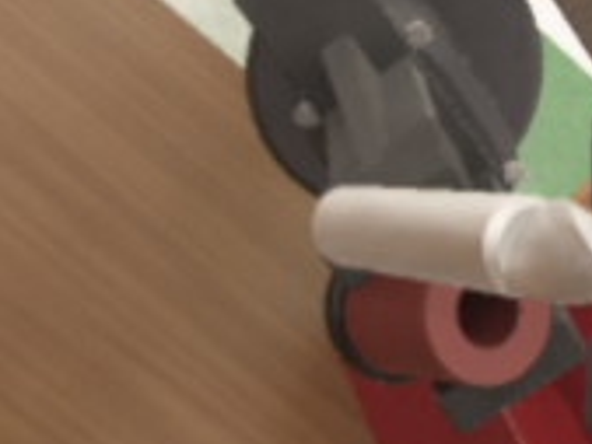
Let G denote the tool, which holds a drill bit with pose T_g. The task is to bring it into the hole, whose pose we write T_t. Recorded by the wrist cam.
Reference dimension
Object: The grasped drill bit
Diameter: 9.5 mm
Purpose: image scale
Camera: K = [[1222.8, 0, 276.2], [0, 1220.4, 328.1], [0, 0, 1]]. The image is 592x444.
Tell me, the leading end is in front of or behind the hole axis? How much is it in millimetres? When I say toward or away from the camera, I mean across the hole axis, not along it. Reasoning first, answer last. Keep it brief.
Leading end at [344, 225], hole at [489, 311]
Gap along the axis ≈ 1.1 mm
Pushed straight in, it lands at [339, 226]
Its miss has a component of 148.5 px toward the viewer
Scale that way ≈ 6.94 px/mm
Offset = 148.5 / 6.94 = 21.4 mm
=> In front, 21.4 mm
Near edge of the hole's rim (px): [457, 312]
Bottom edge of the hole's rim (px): [490, 348]
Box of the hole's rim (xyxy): [457, 273, 520, 348]
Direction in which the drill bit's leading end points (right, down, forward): [-0.40, -0.13, 0.91]
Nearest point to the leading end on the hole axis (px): [494, 311]
